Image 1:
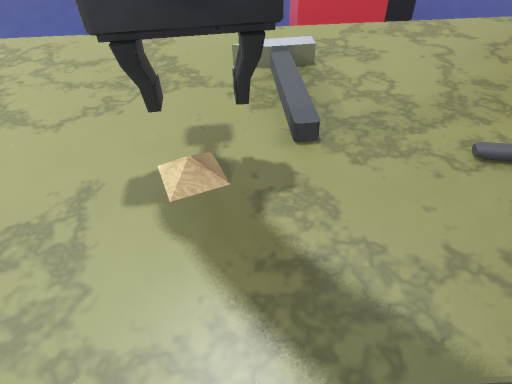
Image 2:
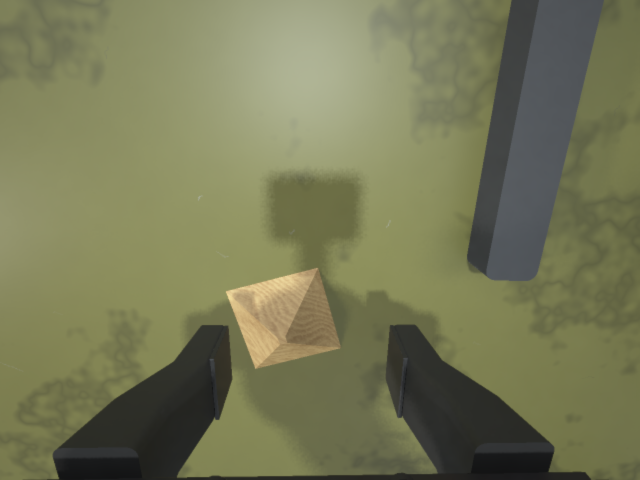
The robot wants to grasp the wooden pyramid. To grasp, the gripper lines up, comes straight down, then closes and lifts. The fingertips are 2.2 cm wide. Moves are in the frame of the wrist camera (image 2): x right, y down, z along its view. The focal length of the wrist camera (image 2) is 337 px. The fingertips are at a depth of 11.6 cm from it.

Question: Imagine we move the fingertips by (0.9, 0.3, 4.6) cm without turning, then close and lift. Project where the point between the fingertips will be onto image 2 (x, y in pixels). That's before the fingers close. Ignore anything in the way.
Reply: (331, 326)

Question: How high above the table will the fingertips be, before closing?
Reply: 1.1 cm

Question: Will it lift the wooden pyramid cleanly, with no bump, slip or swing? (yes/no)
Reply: no
